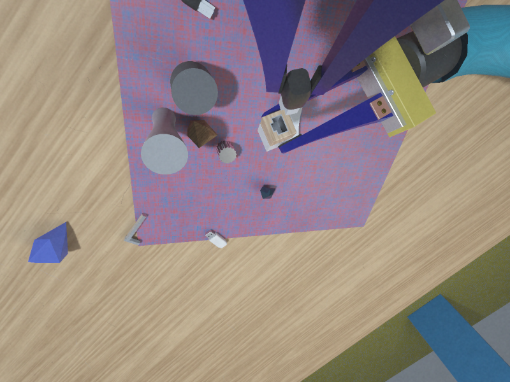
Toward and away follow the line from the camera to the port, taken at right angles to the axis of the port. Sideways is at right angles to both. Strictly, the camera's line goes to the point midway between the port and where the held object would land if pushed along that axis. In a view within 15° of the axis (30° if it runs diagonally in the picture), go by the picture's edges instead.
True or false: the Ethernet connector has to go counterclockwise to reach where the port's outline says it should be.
True.
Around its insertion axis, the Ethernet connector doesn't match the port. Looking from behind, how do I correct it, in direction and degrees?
Counter-clockwise by 11°
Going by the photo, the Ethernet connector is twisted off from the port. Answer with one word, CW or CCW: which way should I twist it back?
CCW
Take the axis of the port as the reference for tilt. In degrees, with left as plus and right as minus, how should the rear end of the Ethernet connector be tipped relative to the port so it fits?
-2°
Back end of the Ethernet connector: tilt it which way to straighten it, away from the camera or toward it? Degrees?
Away from the camera, 5°
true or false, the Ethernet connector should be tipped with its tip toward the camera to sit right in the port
true
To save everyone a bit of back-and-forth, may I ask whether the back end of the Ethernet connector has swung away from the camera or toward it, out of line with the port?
Toward
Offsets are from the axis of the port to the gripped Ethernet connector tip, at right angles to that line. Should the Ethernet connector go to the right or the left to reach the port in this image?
The right
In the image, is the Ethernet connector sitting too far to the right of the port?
No
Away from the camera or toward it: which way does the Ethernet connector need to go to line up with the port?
away
